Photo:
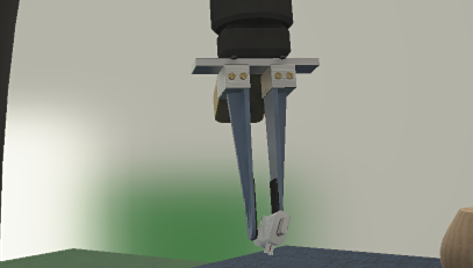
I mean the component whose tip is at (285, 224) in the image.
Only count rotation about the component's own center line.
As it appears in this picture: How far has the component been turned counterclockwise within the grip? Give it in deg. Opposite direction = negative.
-20
